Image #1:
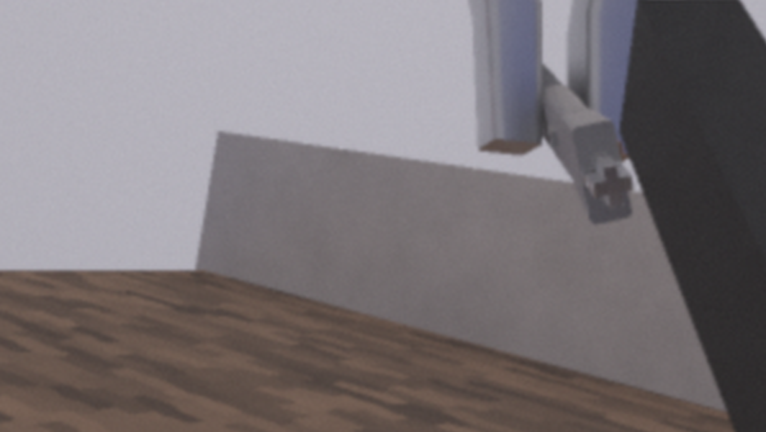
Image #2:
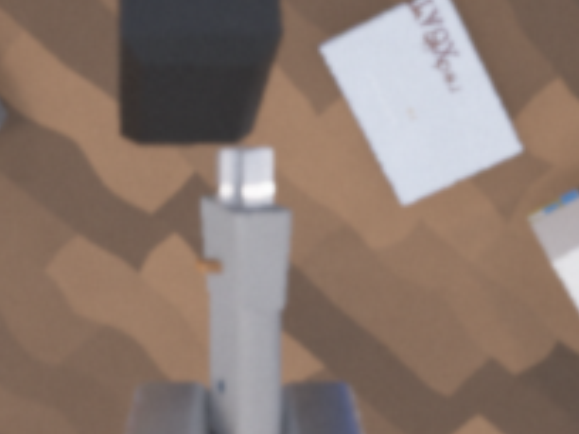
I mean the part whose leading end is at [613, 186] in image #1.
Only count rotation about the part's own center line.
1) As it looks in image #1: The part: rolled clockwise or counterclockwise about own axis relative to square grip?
Counterclockwise
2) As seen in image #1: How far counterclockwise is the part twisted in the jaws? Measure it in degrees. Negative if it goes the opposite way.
18
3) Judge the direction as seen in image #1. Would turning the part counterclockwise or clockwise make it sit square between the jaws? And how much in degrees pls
Clockwise, 18 degrees
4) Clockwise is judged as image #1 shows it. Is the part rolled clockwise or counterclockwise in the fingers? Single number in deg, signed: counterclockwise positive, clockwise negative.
18
